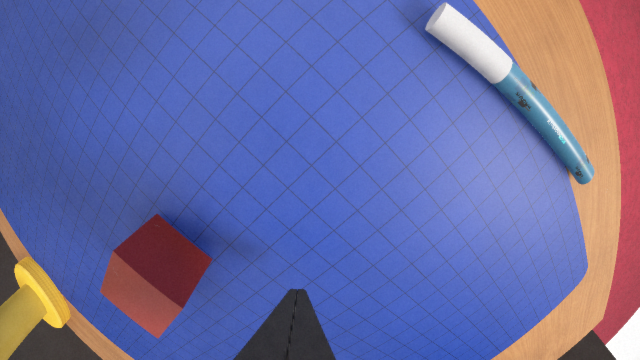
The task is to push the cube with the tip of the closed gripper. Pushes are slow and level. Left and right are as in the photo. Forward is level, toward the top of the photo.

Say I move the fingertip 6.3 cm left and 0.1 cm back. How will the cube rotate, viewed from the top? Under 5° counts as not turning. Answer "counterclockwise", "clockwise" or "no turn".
no turn
